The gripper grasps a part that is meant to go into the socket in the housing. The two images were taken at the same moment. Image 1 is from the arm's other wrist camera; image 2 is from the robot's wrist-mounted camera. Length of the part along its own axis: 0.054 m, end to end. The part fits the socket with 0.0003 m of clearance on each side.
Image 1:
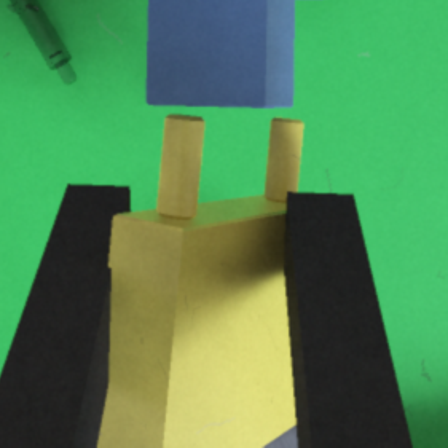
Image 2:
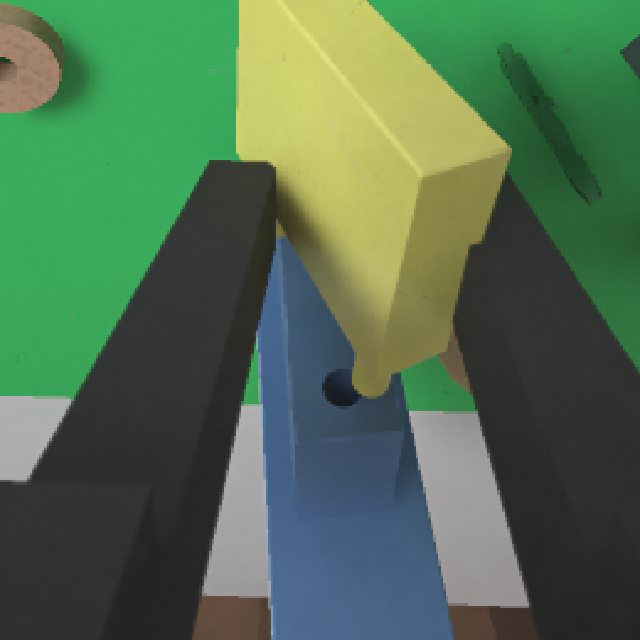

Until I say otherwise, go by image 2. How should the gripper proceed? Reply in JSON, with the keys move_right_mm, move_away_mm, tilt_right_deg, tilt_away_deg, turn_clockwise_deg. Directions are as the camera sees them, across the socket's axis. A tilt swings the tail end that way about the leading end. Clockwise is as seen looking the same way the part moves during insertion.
{"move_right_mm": 1.7, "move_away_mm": 1.6, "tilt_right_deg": -4, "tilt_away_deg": -1, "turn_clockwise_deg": 21}

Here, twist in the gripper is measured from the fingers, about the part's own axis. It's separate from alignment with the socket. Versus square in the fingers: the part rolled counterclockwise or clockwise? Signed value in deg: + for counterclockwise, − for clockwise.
29.0
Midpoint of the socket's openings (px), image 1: [231, 106]
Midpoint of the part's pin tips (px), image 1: [241, 117]
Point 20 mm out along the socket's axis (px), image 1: [229, 229]
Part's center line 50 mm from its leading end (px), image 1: [213, 425]
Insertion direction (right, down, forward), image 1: [0.02, -1.00, 0.04]
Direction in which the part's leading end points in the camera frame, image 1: [0.09, -1.00, 0.01]
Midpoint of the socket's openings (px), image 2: [330, 296]
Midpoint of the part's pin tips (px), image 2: [320, 298]
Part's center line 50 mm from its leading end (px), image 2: [353, 61]
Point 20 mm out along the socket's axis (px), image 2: [332, 219]
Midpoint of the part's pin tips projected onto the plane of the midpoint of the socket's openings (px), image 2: [320, 303]
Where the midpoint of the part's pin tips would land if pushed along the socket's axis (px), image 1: [241, 107]
